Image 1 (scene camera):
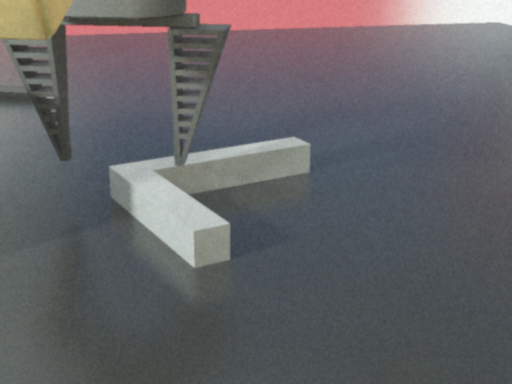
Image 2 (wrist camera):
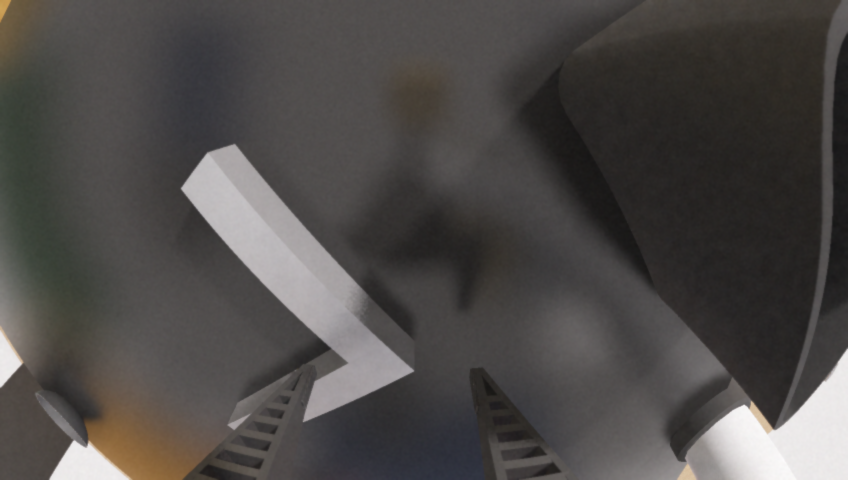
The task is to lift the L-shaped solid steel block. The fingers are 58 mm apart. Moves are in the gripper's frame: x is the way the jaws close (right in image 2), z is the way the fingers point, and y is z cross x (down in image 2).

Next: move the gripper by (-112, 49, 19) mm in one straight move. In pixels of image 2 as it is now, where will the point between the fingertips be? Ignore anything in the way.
(208, 388)

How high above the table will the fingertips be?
2 mm

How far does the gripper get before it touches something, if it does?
About 37 mm

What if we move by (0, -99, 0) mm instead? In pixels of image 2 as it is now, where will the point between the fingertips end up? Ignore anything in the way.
(379, 73)

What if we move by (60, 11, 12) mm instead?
(533, 365)

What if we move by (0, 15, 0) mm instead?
(393, 398)

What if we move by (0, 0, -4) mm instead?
(390, 380)

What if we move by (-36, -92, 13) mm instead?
(270, 111)

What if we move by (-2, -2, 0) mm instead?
(385, 369)
